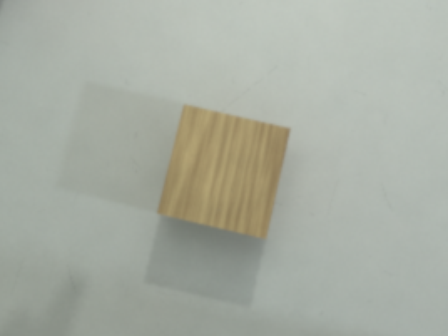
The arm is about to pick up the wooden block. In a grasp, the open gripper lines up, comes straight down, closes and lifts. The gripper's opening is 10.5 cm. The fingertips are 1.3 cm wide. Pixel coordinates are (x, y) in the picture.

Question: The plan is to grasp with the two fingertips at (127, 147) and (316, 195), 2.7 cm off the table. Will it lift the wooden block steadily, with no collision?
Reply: Yes.
